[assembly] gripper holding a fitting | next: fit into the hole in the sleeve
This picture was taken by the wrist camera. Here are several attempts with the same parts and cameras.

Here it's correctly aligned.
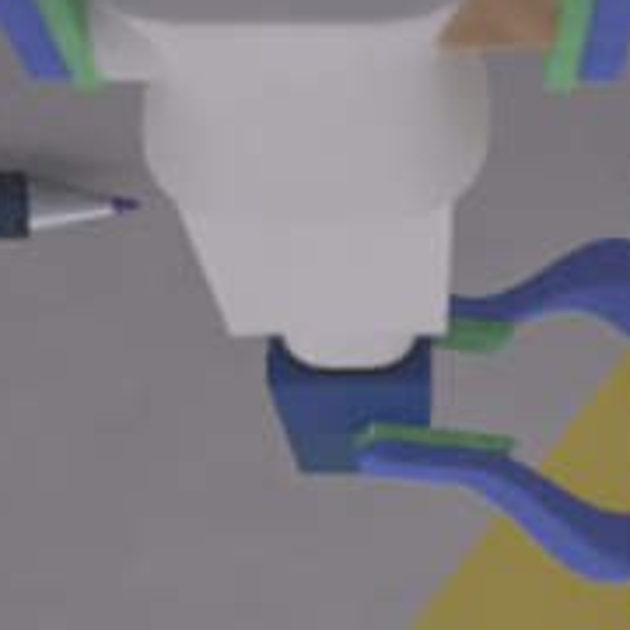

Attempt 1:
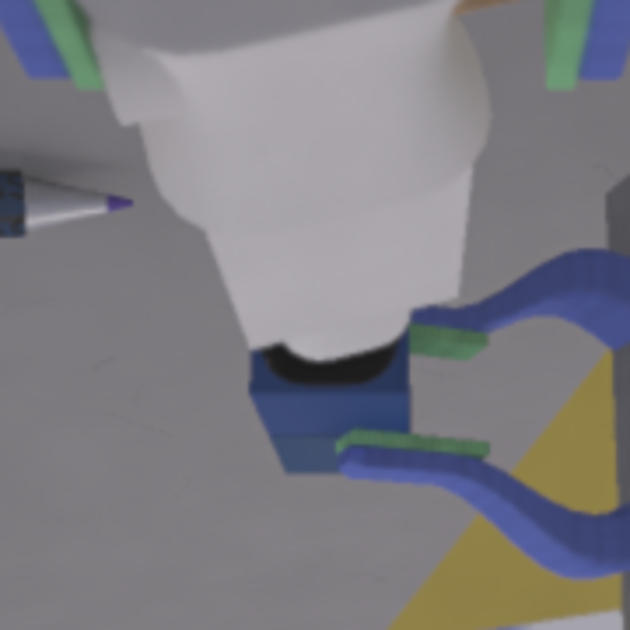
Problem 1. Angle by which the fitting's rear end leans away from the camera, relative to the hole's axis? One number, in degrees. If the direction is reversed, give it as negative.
-1
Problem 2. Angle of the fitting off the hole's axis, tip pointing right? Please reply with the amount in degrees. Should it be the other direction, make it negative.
-1
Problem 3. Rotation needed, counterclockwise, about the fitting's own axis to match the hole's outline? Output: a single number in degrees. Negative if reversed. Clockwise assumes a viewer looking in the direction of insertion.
-15
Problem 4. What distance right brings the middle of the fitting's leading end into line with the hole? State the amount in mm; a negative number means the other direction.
-3
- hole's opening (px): (329, 340)
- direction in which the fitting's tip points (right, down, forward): [-0.02, 0.24, 0.97]
